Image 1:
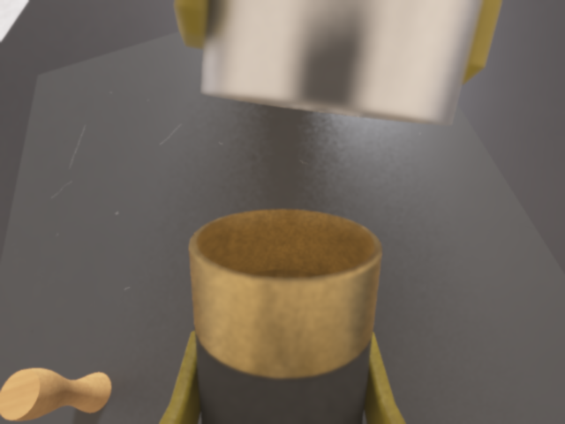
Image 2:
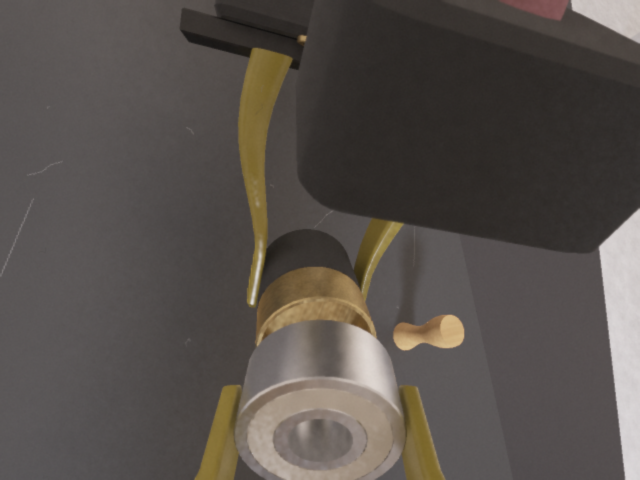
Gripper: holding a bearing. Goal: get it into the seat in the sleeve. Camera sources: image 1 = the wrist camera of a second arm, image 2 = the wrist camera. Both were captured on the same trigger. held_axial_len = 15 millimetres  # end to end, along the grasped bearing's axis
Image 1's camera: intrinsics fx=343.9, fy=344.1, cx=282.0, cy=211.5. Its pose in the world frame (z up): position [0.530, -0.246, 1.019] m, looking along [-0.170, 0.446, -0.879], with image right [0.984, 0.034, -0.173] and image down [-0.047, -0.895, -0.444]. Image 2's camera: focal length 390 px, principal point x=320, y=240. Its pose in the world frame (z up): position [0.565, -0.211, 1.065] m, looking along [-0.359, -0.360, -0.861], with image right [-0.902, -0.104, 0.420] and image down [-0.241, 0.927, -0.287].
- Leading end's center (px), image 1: x=322, y=109
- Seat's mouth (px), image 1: x=285, y=235
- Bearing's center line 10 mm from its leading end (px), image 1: x=335, y=25
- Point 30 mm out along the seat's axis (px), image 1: x=289, y=55
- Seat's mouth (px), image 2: x=317, y=348
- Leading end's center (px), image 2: x=320, y=377
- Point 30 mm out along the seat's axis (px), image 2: x=332, y=446
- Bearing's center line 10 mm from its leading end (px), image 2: x=320, y=417
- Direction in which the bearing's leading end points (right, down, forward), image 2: [0.00, -0.45, 0.89]
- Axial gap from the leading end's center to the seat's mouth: 22.3 mm
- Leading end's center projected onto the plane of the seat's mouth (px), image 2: x=310, y=314
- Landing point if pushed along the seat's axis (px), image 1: x=314, y=263
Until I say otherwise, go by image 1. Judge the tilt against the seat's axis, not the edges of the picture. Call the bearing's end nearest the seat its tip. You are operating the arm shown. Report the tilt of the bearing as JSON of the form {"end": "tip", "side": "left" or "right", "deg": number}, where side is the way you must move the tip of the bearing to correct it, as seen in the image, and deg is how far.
{"end": "tip", "side": "right", "deg": 6.0}
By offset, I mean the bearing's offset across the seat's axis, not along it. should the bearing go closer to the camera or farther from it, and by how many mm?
farther from the camera, 10.8 mm
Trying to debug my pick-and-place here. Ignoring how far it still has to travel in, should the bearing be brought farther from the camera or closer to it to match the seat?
Farther
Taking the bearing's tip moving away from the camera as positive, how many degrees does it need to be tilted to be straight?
2.5°
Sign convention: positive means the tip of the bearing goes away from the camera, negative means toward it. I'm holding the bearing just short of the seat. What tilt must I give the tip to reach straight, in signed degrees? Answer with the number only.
2.5
